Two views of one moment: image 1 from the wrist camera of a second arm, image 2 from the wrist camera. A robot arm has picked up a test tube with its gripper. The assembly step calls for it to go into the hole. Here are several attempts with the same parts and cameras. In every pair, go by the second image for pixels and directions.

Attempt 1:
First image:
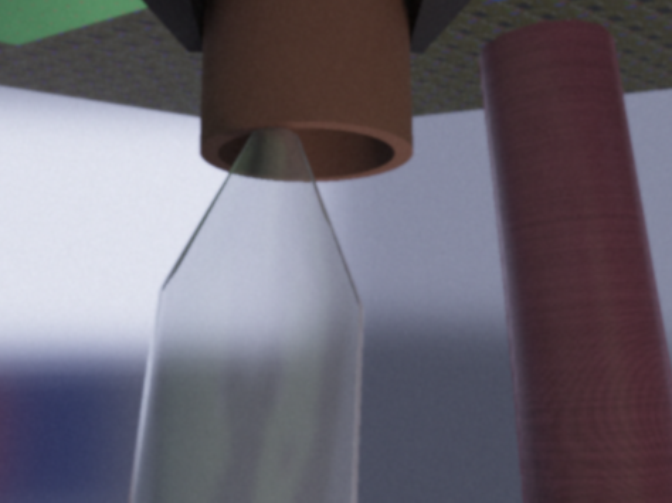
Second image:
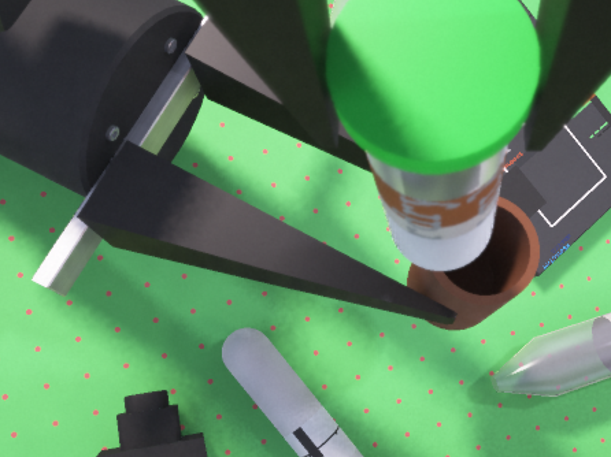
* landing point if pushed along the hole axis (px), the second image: [441, 243]
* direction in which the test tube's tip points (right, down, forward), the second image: [0.02, 0.23, 0.97]

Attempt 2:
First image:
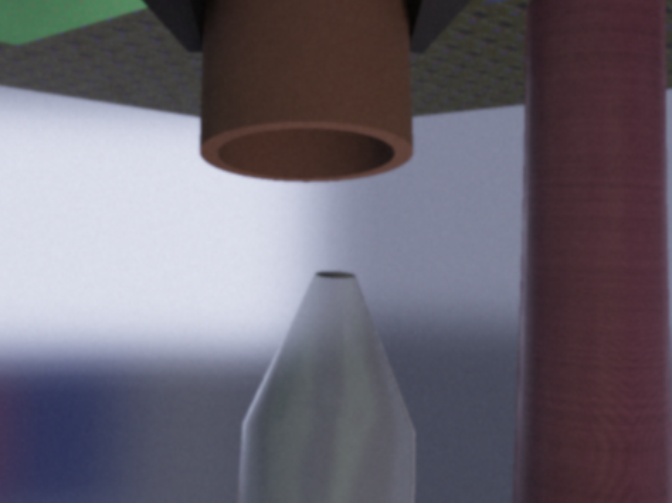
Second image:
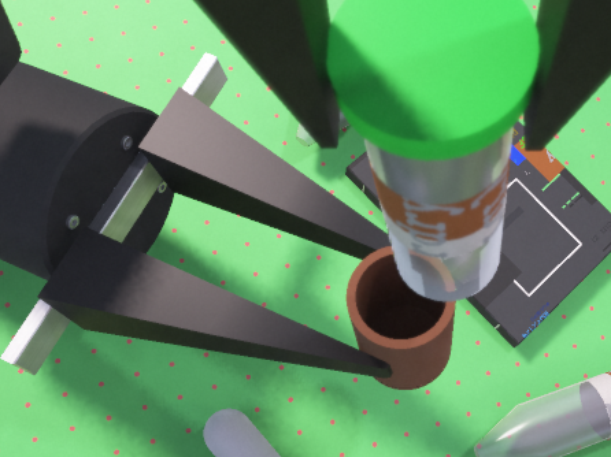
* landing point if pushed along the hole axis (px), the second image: [448, 299]
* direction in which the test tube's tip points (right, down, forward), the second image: [0.04, 0.34, 0.94]

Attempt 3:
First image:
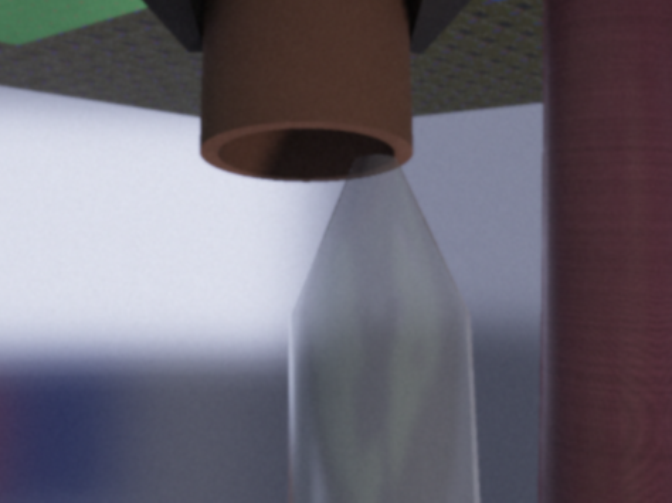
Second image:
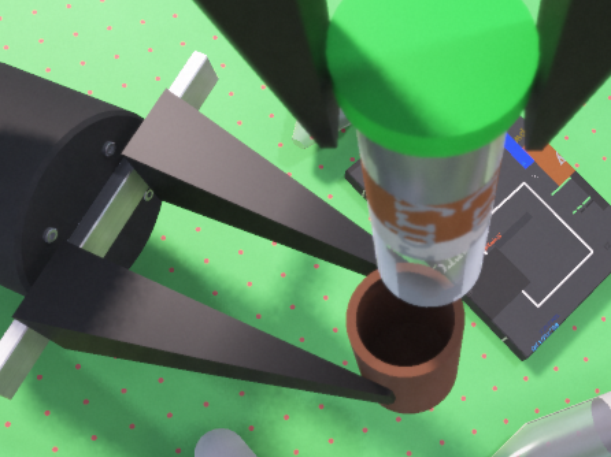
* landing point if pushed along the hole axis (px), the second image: [429, 287]
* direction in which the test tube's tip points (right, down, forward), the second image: [-0.01, 0.36, 0.93]

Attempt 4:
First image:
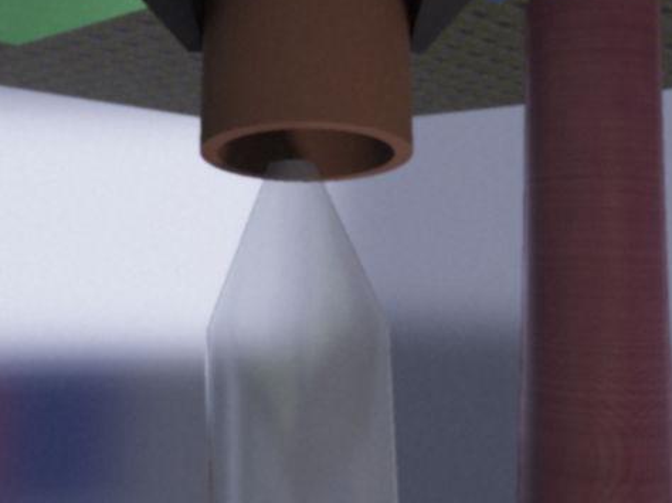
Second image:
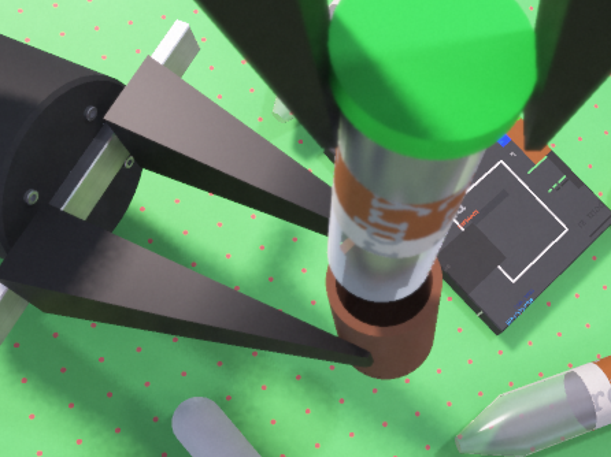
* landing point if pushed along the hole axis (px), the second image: [372, 283]
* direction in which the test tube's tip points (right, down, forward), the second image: [-0.16, 0.34, 0.93]
